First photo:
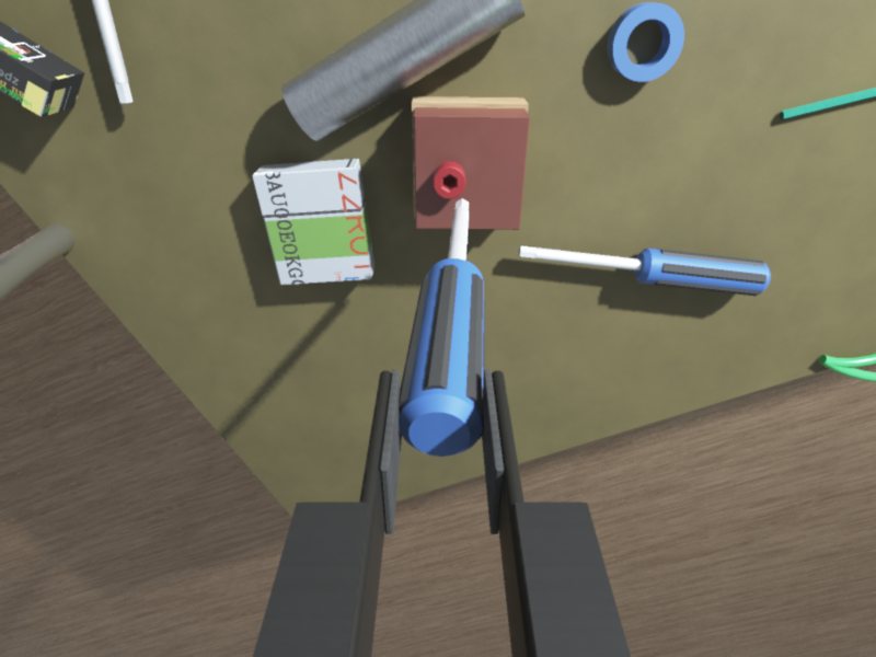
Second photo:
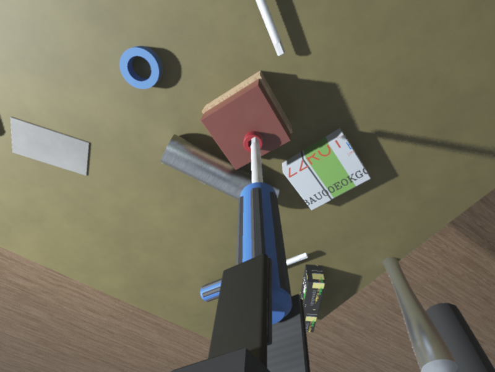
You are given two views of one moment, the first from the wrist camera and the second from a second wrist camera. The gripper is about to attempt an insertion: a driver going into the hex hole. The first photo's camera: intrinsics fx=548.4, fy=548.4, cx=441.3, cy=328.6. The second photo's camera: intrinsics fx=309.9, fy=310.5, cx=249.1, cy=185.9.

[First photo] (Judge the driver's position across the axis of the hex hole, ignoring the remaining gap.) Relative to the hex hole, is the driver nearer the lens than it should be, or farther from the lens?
Farther
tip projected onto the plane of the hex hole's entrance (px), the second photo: (255, 134)
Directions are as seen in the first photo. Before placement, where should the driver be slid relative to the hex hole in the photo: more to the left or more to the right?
It should be slid more to the left.
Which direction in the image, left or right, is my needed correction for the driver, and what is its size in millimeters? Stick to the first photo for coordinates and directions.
Left, 5.5 mm
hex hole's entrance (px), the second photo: (252, 144)
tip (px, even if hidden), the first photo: (462, 205)
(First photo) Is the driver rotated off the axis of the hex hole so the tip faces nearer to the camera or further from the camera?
nearer
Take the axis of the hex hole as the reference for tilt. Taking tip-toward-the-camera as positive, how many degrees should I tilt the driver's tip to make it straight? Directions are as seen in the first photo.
-2 degrees
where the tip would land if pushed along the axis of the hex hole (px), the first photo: (461, 196)
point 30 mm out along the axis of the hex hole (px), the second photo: (251, 159)
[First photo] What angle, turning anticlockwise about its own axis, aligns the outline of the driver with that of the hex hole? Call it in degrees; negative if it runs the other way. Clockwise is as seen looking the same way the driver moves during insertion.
-1
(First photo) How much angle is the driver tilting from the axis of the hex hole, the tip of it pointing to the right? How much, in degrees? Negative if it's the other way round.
4
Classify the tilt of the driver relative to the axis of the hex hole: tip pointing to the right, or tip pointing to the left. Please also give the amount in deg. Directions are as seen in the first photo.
4° right
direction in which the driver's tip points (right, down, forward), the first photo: [0.07, -0.56, 0.83]
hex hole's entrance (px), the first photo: (449, 183)
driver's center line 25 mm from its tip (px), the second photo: (256, 155)
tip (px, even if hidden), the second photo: (255, 140)
